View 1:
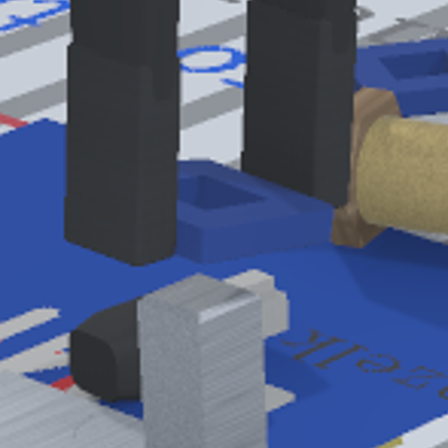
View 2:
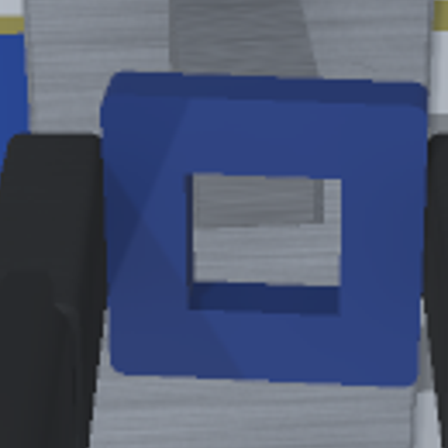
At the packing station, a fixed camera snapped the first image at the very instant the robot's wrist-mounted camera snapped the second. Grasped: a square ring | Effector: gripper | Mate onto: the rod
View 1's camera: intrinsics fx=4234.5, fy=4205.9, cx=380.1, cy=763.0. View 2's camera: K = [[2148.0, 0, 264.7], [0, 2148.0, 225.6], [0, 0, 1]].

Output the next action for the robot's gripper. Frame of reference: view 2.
Tilt the square ring's back end 9 deg to the right and 4 deg further from the camera, pivoting on its leading end. Move the square ring 1 mm further from the camera. Then push it straight on.
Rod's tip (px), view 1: (198, 292)
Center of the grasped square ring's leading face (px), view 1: (201, 227)
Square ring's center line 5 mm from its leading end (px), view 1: (204, 195)
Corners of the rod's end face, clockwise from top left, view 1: (146, 294), (198, 273), (250, 290), (199, 312)
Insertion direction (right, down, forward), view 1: [0.02, 0.88, 0.48]
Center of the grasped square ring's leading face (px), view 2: (268, 217)
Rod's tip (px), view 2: (256, 172)
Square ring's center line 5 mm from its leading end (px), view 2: (263, 243)
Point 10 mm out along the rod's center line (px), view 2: (265, 224)
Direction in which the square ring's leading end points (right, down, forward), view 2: [0.09, -0.47, 0.88]
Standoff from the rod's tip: 11 mm
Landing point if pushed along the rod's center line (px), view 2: (258, 160)
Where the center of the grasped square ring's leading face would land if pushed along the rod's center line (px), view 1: (204, 295)

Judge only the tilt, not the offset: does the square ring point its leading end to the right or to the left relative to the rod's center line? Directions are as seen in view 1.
Left

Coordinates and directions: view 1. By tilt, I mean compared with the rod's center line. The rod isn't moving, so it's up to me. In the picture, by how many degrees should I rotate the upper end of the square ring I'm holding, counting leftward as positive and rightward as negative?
9°
